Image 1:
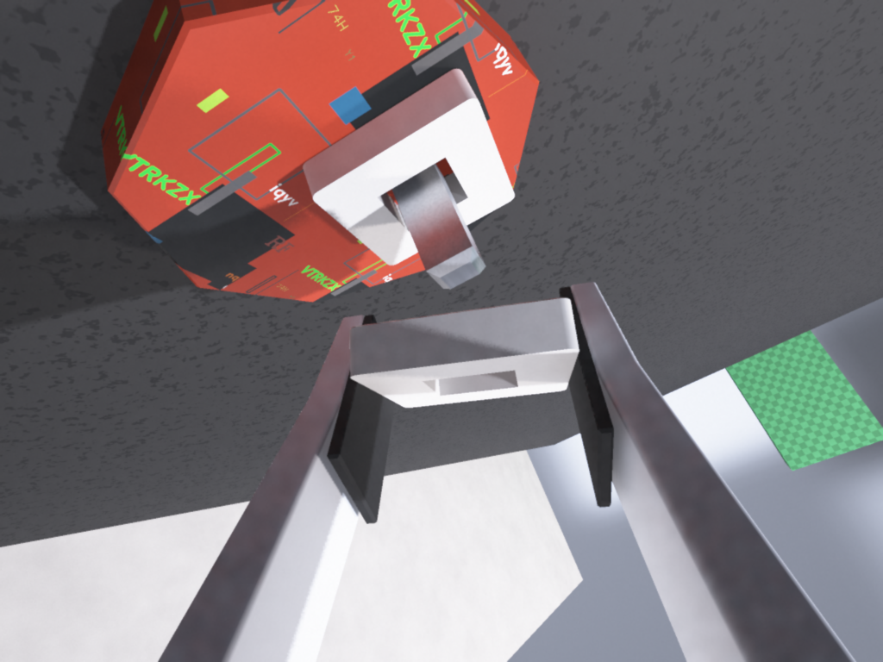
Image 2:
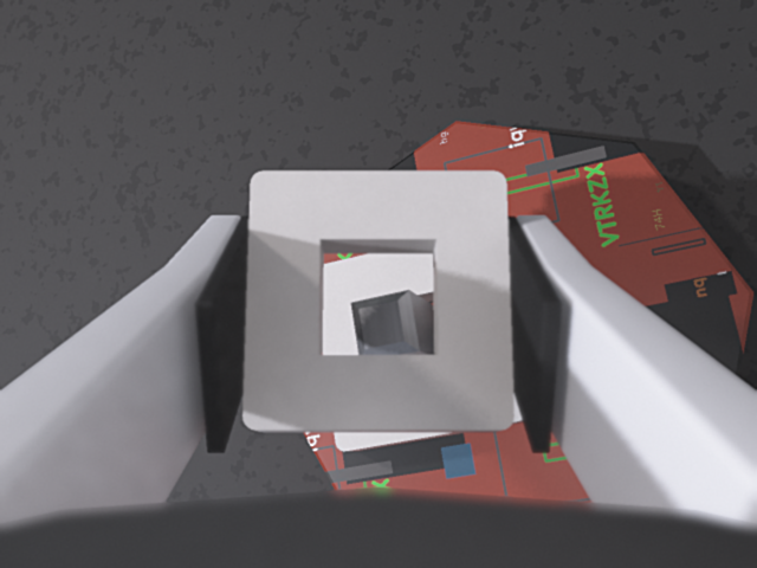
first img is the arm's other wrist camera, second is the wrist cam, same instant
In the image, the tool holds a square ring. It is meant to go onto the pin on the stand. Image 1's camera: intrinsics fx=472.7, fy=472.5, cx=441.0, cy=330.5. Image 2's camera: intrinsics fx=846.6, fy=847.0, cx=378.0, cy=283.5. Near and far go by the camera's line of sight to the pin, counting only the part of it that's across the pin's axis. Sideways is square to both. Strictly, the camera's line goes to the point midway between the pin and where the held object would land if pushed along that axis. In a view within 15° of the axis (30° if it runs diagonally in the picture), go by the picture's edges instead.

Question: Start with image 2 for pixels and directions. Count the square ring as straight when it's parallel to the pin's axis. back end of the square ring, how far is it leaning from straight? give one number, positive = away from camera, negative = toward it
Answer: -14°
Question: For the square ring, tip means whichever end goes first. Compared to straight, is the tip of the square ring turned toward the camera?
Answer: No
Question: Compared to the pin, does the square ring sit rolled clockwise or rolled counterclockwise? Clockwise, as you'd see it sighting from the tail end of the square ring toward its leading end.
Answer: Clockwise
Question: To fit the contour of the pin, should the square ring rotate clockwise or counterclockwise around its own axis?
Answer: Counterclockwise
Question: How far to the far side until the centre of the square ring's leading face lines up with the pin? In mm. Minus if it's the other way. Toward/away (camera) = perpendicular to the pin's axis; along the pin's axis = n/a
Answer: 3.3
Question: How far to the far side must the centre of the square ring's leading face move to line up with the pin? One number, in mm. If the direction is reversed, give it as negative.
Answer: 3.3
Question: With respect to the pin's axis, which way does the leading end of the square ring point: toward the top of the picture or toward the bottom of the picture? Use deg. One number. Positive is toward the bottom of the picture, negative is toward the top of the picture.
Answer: 9
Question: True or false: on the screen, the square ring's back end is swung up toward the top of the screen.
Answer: True
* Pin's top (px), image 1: (460, 275)
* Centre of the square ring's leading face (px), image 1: (469, 342)
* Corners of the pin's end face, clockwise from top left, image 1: (439, 277), (470, 261), (479, 273), (450, 289)
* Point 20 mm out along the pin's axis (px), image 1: (494, 352)
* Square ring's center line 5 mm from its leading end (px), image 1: (471, 364)
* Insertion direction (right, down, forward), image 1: [-0.35, -0.86, 0.37]
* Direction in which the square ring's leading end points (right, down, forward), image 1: [-0.08, -0.95, 0.31]
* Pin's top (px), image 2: (381, 324)
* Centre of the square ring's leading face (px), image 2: (378, 307)
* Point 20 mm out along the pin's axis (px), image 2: (346, 309)
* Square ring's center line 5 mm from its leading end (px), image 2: (378, 301)
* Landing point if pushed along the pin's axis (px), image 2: (402, 319)
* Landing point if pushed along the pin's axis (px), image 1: (444, 284)
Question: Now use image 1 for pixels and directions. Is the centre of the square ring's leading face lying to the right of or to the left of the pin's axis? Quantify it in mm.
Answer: Left, 4.1 mm
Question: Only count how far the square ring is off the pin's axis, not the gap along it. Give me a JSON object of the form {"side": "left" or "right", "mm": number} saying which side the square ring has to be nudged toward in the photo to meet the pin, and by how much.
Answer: {"side": "right", "mm": 4.1}
